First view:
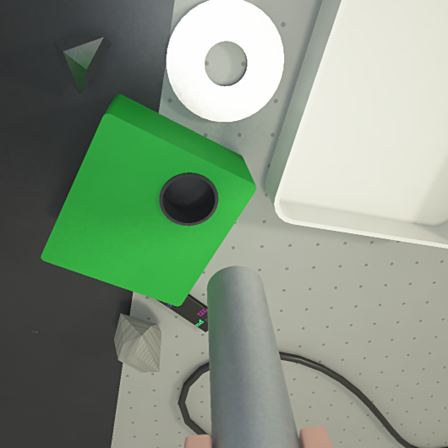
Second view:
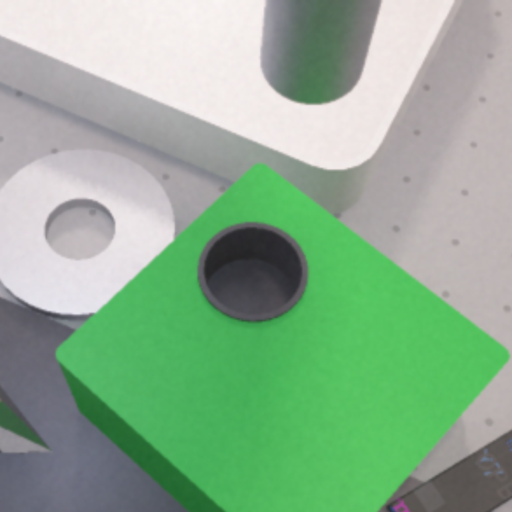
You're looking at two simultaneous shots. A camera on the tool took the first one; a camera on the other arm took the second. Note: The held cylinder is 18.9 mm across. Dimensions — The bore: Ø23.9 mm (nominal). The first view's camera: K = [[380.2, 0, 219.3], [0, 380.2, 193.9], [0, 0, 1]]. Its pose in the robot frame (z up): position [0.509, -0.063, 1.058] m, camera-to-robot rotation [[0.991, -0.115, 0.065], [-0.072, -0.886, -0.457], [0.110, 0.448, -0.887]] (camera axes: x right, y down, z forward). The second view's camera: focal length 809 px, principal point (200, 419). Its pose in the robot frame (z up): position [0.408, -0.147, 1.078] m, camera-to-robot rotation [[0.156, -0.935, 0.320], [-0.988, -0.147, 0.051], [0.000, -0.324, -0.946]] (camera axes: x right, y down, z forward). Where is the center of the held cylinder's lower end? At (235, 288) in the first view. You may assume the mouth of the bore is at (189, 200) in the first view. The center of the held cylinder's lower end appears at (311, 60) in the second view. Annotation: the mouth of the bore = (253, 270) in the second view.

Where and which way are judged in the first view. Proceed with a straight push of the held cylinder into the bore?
Not yet. Swing the held cylinder's back end 3 deg right, pivoting on its tip. Shift the held cylinder 12 mm left and 6 mm closer to the camera. Then guide it straight in.
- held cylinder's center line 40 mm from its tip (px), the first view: (249, 401)
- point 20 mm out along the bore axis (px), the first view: (191, 223)
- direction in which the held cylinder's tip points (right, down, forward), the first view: [-0.05, -0.46, 0.89]
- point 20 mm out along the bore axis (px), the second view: (258, 224)
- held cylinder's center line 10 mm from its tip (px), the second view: (319, 19)
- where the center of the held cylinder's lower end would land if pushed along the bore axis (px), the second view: (282, 228)
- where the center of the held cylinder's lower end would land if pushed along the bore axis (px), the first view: (217, 208)
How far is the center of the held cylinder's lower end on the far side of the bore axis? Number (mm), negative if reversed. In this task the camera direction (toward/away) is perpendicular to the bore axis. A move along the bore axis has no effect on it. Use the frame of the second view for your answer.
+13
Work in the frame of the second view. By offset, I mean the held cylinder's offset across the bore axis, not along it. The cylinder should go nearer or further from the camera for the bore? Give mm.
Nearer, 13 mm.
